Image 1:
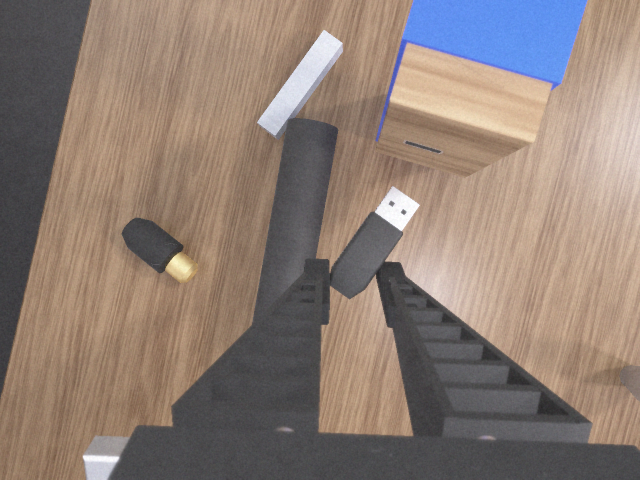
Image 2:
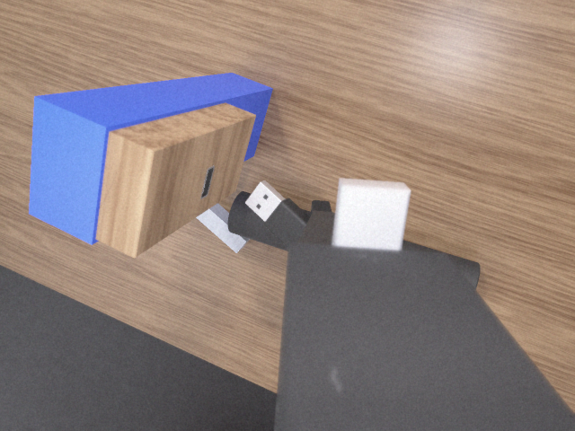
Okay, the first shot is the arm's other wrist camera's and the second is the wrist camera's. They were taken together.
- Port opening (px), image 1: (422, 147)
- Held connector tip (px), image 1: (405, 196)
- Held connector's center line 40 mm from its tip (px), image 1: (342, 285)
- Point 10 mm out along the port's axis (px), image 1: (414, 175)
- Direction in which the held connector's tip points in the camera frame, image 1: [0.58, -0.81, 0.07]
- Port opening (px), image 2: (207, 182)
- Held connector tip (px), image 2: (254, 191)
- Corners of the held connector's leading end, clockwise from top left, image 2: (260, 181), (265, 179), (249, 200), (244, 202)
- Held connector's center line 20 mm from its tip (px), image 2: (289, 224)
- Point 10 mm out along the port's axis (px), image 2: (229, 192)
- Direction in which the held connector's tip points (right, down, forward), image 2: [-0.73, -0.67, 0.13]
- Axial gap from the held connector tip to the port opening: 17 mm
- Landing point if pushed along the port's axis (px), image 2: (219, 176)
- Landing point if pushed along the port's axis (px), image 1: (418, 152)

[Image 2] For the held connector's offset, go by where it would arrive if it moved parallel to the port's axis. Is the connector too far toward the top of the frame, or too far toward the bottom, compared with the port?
Too far toward the top

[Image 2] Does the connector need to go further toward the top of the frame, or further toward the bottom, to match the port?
Further toward the bottom

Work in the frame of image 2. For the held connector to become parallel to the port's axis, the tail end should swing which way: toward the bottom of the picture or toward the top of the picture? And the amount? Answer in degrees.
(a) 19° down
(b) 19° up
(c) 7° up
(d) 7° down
b

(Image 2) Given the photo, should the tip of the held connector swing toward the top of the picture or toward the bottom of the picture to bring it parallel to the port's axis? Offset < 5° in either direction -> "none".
Down

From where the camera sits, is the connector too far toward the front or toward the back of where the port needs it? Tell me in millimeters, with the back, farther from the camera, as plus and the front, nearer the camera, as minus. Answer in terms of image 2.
+9 mm

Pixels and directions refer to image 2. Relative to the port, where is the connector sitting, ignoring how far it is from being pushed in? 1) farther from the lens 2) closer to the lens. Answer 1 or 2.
1
